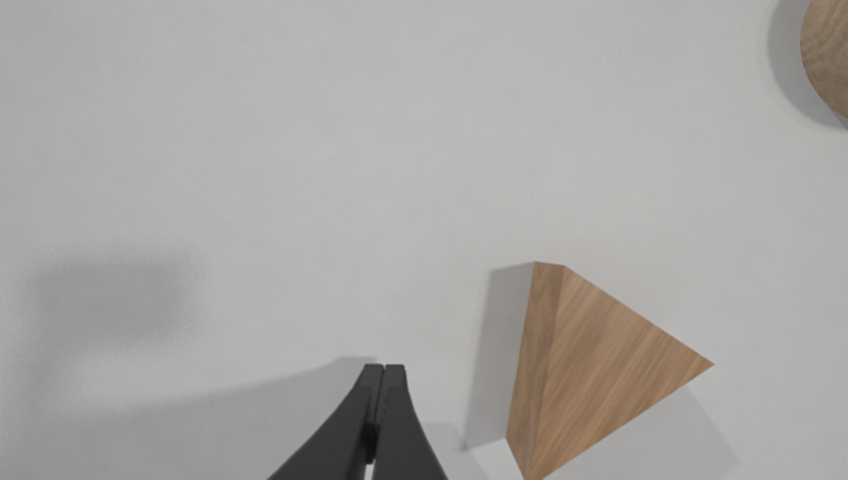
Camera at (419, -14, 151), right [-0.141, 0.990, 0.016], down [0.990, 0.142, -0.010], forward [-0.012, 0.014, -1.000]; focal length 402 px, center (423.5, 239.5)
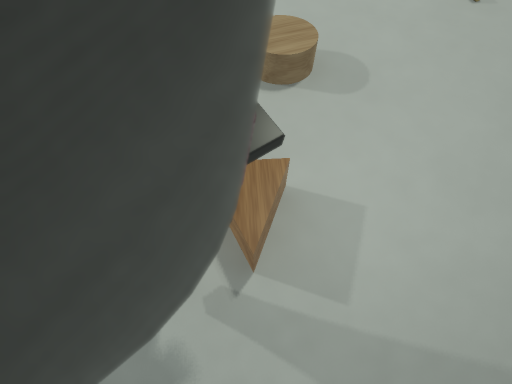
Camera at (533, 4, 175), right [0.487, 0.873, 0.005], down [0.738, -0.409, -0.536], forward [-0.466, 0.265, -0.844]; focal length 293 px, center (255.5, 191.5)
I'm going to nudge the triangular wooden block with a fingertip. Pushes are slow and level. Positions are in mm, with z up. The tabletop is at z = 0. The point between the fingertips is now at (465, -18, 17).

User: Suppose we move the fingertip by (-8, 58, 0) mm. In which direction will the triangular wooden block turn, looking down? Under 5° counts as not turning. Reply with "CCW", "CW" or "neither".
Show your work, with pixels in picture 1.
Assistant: The push goes from (384, 380) to (559, 379).
In picture 1, it goes mostly right.
The center of mass is at (581, 357).
The push's line passes below the center of mass.
Pushing right, below the center of mass, turns it counterclockwise.
Answer: CCW
